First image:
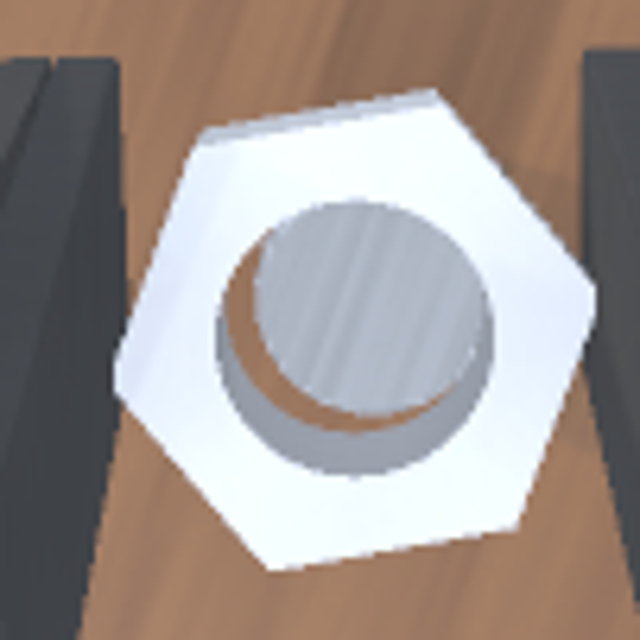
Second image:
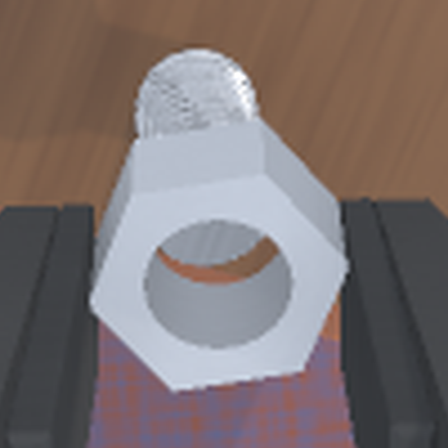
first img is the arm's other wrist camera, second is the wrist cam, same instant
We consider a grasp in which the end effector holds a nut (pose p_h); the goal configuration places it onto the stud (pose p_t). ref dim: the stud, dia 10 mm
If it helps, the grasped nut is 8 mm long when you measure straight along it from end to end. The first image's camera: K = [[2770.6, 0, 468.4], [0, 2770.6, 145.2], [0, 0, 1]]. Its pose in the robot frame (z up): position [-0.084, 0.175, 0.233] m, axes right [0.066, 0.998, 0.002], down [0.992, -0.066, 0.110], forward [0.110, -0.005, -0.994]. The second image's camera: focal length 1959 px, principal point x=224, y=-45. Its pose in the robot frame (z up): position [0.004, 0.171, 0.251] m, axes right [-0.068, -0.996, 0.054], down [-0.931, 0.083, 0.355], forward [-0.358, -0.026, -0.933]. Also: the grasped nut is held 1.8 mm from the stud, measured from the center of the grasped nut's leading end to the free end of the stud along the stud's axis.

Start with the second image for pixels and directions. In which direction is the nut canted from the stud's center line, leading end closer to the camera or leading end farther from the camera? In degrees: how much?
1° closer
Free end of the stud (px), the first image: x=373, y=300
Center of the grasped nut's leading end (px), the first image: x=354, y=305
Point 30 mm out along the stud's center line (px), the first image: x=341, y=466
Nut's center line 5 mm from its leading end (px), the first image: x=355, y=324
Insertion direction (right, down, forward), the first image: [0.00, -0.11, 0.99]
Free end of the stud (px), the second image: x=206, y=211
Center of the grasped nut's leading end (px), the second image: x=217, y=223
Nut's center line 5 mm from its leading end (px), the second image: x=217, y=259
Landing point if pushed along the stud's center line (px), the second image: x=215, y=211
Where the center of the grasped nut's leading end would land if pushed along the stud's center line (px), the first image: x=356, y=298
